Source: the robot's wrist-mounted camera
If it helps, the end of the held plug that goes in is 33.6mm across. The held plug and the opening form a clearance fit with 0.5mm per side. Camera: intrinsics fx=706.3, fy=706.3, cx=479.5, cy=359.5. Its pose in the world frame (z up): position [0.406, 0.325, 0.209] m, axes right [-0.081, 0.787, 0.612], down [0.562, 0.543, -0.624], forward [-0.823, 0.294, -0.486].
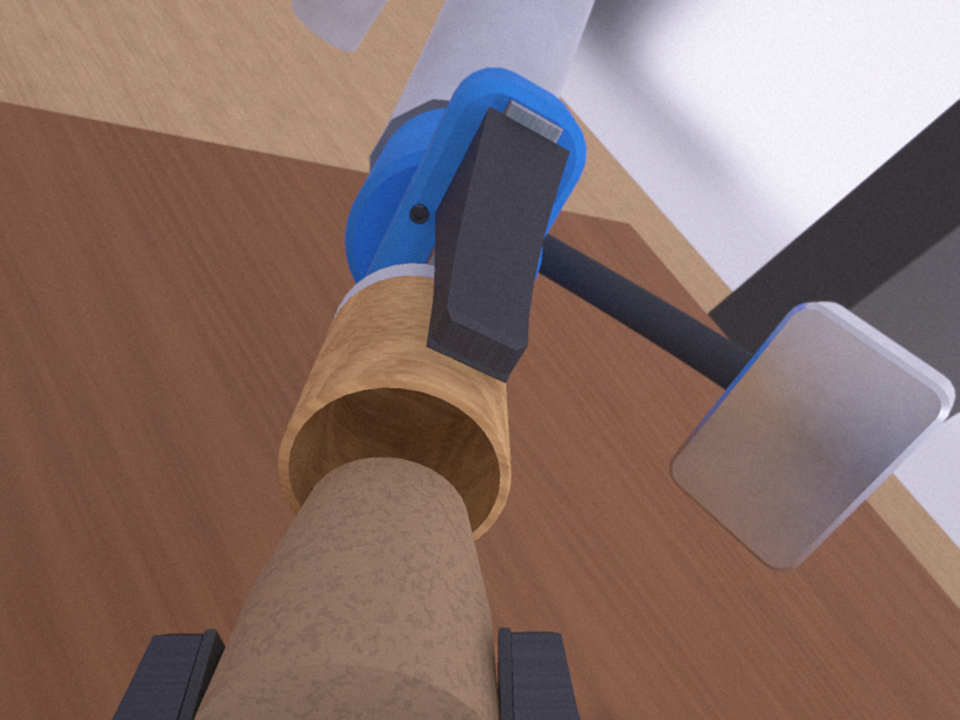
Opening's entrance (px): [394, 478]
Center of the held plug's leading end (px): [387, 522]
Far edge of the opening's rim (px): [381, 555]
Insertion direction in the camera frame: [0.00, -0.48, 0.88]
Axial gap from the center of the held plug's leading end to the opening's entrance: 3.7 mm
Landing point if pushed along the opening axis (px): [389, 507]

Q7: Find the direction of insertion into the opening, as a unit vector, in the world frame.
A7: [-0.99, 0.00, -0.13]

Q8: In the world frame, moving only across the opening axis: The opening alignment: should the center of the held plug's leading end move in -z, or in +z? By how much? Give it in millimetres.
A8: +z, 5.6 mm

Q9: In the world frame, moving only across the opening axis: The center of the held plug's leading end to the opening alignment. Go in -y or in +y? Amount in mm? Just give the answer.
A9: -y, 2.9 mm

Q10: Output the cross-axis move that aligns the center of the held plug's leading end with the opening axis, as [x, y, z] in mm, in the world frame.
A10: [-0.7, -2.9, 5.6]

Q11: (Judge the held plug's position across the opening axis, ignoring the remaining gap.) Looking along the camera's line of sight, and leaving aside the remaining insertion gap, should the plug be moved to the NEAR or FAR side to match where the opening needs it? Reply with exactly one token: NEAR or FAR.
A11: NEAR

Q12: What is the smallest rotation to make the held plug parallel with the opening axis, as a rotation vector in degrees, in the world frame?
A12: [0, -1, 0]
